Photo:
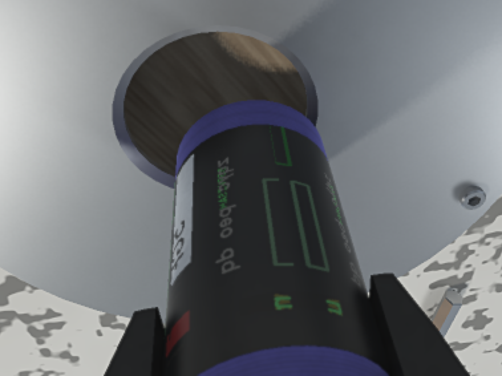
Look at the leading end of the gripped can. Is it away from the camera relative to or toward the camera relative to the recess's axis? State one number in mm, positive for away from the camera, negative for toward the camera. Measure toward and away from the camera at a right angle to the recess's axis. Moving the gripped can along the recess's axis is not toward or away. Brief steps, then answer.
Leading end at (250,155), recess at (217,117)
Gap along the axis ≈ 3.1 mm
Pushed straight in, it lands at (249,146)
Its miss has a component of 32.0 px away from the camera
Scale that way ≈ 3.84 px/mm
Offset = 32.0 / 3.84 = 8.3 mm
Answer: +8.3
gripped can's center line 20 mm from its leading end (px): (258,226)
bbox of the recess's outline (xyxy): [122, 35, 308, 188]
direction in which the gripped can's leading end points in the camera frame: [-0.13, -0.48, 0.87]
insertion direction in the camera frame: [-0.13, -0.48, 0.87]
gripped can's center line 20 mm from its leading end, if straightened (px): (258,226)
